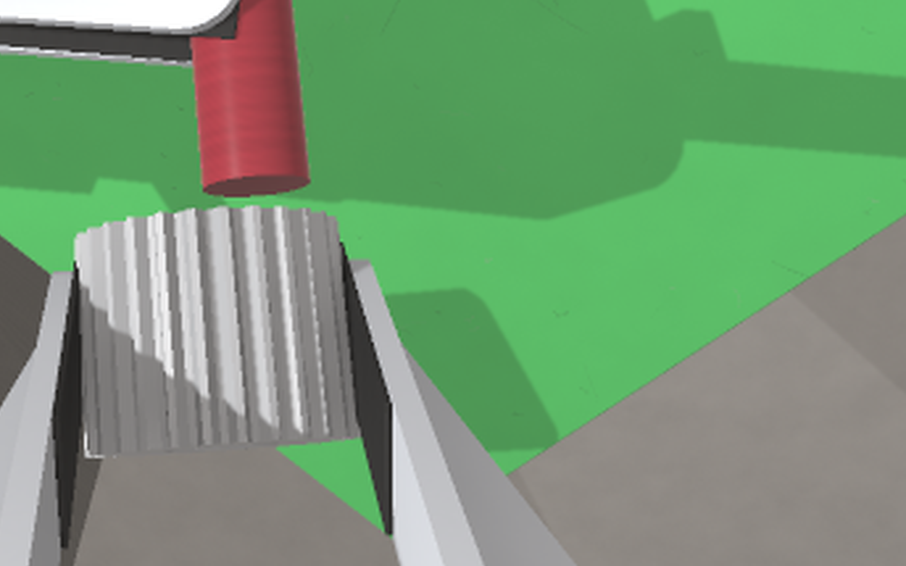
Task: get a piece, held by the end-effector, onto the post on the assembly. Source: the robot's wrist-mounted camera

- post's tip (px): x=256, y=186
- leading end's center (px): x=206, y=231
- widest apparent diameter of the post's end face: 108 px
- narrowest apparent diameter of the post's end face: 21 px
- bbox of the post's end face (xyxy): [202, 174, 310, 197]
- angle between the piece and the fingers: 58°
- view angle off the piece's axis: 81°
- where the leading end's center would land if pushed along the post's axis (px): x=202, y=190
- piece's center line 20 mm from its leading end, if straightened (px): x=220, y=419
